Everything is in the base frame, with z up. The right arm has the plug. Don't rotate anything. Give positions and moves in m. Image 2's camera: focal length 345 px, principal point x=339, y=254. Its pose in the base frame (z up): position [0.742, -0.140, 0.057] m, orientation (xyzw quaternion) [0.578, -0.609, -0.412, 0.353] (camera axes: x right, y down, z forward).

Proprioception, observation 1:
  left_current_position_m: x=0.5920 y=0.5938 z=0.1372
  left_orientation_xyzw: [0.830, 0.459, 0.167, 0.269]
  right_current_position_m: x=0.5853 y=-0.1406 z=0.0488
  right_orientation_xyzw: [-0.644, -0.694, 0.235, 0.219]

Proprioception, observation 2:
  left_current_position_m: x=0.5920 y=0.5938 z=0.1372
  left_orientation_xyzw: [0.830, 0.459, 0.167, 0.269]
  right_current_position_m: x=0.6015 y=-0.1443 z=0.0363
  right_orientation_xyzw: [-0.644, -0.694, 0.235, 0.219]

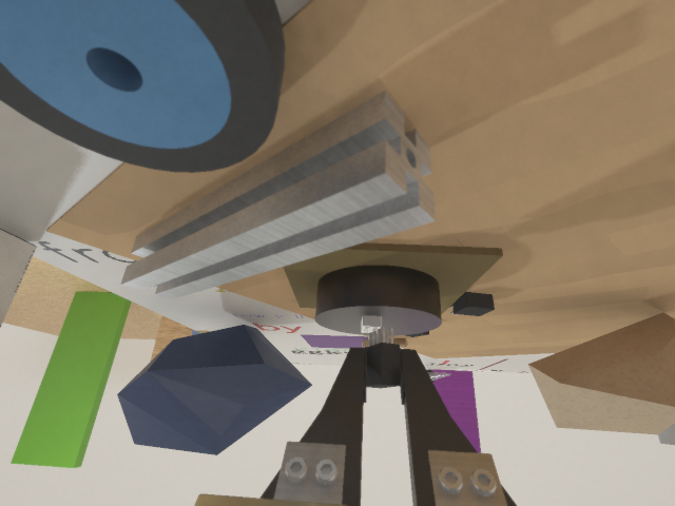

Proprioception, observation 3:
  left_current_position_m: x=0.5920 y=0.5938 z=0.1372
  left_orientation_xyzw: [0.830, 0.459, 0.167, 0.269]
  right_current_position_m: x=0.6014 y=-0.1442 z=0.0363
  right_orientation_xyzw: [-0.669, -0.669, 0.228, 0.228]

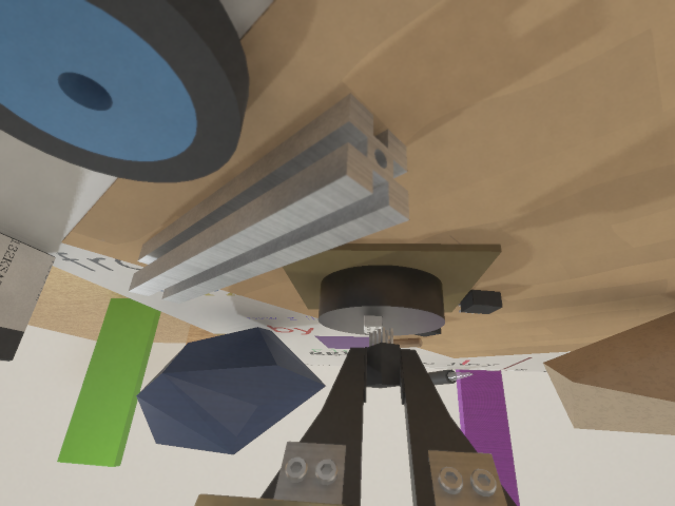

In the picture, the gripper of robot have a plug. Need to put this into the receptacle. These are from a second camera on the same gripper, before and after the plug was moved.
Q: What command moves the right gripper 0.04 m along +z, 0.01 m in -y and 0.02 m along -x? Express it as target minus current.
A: x=-0.0200 y=-0.0100 z=0.0400
